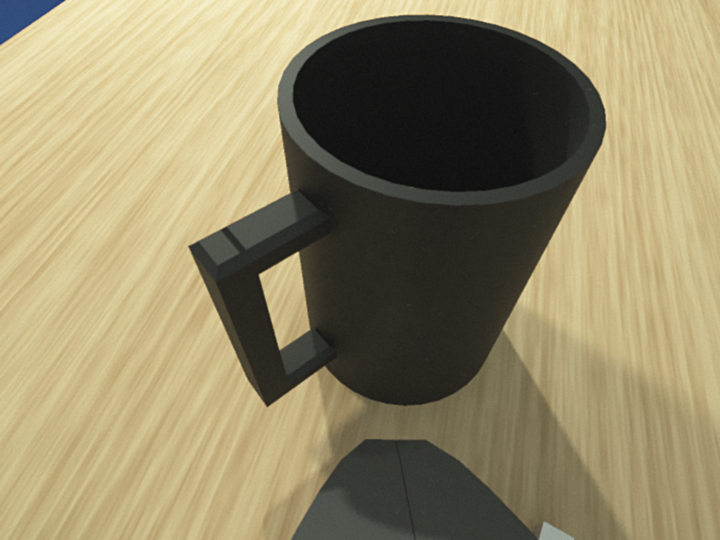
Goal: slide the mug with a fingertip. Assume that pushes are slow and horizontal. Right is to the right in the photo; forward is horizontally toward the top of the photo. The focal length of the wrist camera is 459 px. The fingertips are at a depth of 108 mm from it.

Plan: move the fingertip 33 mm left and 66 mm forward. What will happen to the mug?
It slides, and turns clockwise by about 30° (seen from above).
